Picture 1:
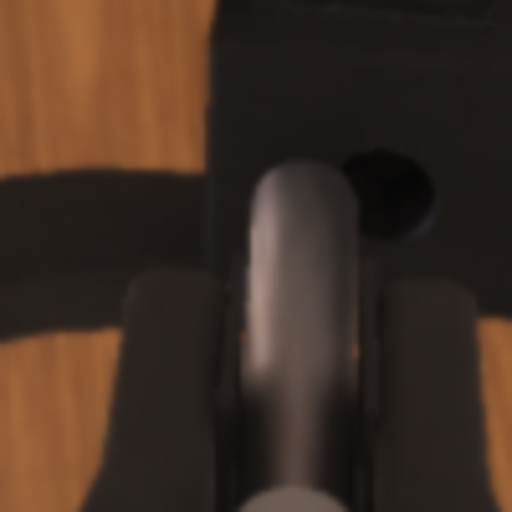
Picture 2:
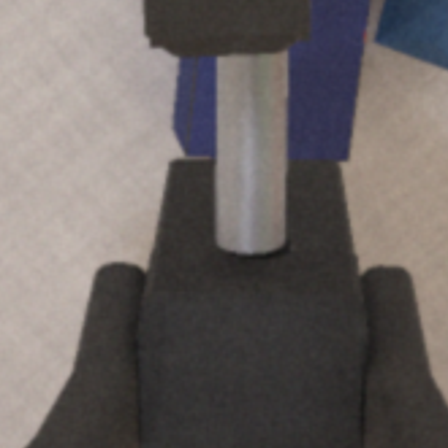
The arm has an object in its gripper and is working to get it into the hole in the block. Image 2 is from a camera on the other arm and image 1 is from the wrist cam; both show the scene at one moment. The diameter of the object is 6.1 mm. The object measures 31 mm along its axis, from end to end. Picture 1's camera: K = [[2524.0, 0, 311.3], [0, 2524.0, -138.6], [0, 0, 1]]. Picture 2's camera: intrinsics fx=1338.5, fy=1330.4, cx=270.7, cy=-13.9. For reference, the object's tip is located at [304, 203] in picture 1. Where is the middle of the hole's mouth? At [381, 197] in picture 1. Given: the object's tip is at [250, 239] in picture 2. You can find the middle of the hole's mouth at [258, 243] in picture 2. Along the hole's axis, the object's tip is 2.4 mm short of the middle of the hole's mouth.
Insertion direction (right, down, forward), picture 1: [0.06, -0.42, 0.91]
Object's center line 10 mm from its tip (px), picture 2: [251, 133]
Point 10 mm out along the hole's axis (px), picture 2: [259, 142]
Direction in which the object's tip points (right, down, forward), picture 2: [-0.01, 0.98, 0.19]
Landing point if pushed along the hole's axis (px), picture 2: [250, 264]
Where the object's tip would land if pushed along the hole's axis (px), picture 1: [306, 182]
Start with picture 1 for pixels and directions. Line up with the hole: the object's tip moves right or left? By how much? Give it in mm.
4.7 mm right
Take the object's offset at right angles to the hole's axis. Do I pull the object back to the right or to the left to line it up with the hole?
right
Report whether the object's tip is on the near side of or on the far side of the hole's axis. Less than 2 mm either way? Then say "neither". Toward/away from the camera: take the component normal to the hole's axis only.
neither
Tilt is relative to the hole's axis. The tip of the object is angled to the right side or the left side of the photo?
It is angled to the left side.
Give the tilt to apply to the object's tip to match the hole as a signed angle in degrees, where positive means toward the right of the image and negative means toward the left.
+2°
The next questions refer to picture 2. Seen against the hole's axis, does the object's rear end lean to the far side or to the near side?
Far side
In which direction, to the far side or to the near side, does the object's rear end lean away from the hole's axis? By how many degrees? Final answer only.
2° to the far side
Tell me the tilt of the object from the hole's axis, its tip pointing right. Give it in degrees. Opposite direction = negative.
0
